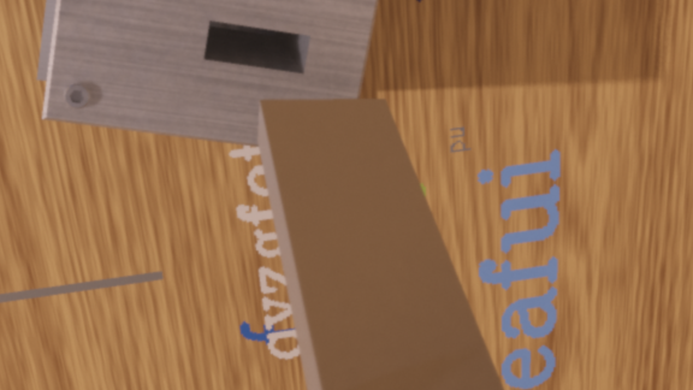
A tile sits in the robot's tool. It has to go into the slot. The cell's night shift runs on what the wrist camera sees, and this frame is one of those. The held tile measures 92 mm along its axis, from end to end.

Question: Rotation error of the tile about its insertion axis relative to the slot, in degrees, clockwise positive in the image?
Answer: -9

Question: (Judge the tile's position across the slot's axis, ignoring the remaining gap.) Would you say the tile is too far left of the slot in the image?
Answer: No

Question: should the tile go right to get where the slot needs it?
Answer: no

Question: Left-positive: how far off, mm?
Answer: -3.2 mm

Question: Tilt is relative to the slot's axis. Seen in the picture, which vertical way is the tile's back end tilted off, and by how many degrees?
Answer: Down, 15°

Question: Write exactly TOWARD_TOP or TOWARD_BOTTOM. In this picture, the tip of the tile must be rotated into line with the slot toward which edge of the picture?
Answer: TOWARD_BOTTOM

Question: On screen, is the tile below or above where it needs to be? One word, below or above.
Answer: below

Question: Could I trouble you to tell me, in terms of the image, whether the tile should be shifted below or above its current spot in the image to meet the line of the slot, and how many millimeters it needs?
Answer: Above, 0.8 mm
